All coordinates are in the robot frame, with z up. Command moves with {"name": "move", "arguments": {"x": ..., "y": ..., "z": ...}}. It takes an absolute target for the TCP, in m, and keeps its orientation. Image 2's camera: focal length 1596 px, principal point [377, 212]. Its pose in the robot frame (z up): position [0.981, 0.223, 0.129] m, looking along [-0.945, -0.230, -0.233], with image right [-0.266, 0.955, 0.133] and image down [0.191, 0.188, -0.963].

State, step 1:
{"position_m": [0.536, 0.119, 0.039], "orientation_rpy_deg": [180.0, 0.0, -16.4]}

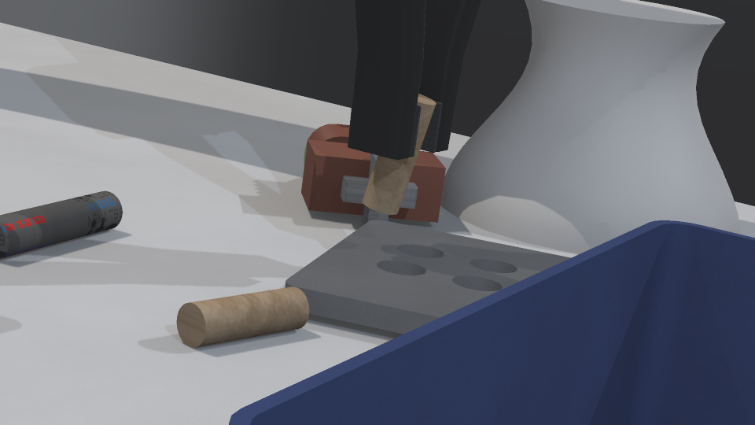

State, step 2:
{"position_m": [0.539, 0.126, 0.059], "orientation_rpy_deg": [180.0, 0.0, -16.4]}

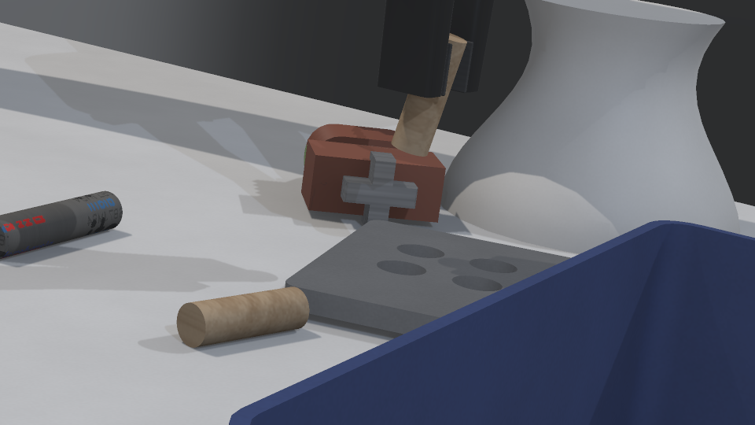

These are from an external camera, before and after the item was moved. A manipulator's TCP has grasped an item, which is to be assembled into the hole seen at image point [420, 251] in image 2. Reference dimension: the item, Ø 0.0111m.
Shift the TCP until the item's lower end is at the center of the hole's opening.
{"name": "move", "arguments": {"x": 0.532, "y": 0.132, "z": 0.028}}
